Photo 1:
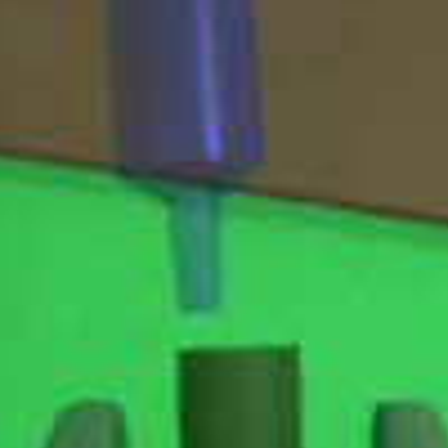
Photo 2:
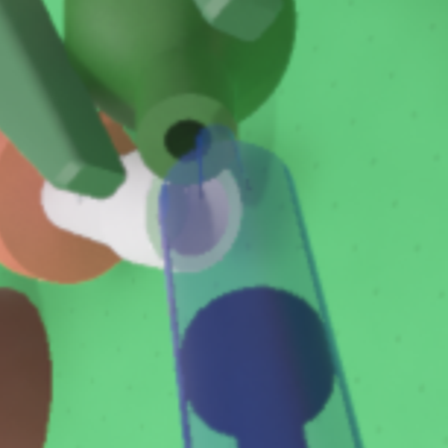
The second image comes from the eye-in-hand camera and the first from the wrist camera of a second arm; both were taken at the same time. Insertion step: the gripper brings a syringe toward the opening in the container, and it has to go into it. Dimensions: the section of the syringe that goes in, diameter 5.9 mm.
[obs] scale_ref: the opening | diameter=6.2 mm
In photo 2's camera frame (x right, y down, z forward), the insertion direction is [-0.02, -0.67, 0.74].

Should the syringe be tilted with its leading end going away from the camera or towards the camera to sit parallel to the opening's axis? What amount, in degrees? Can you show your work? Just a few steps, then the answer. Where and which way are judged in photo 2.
Leading end at (215, 141)
50 mm back along its center line: (262, 392)
If it were straight, that would be at (243, 404)
The difference has a component of 9.8 px towards the camera
At about 7.81 px/mm, that's 9.8 / 7.81 = 1.3 mm
Its back end leans asin(1.3 / 50) = 1° that way, so its leading end points away from the camera
Answer: 1 degree towards
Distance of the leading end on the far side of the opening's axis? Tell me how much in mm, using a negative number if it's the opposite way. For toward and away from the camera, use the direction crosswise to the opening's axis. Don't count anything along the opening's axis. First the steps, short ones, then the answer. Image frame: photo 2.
Photo 2: leading end at (215, 141), opening at (187, 140)
Photo 1: leading end at (201, 311), opening at (238, 348)
Let g be the gap along the axis, d the offset away from photo 2's camera, and s the offset to the right in photo 2
s ≈ 3.5 mm
In photo 2 it looks 0.3 mm out along the axis: 0.5 g + 0.87 d - 0.02 s = 0.3
In photo 1 it looks 4.1 mm out along the axis: 1.0 g - 0.02 d - 0.02 s = 4.1
Solving: g = 4.1 mm, d = -1.9 mm
Answer: -1.9
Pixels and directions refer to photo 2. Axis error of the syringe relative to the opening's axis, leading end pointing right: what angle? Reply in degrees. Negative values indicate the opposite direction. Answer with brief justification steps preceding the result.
Leading end at (215, 141)
50 mm back along its center line: (262, 392)
If it were straight, that would be at (243, 404)
The difference has a component of 19.8 px right
At about 10.38 px/mm, that's 19.8 / 10.38 = 1.9 mm
Its back end leans asin(1.9 / 50) = 2° that way, so its leading end points left
Answer: -2
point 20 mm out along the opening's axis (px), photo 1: (232, 160)
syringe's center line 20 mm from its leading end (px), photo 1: (188, 127)
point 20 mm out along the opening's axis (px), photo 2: (194, 228)
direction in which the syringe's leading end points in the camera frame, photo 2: [-0.06, -0.65, 0.76]
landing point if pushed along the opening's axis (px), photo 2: (214, 124)
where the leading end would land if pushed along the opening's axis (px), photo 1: (202, 349)
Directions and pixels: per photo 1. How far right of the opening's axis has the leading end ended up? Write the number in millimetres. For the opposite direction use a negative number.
-3.8
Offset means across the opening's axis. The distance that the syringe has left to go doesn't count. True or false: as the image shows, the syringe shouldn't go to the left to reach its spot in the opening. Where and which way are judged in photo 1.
True
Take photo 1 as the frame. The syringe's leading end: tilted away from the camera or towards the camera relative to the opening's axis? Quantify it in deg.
1 degree towards
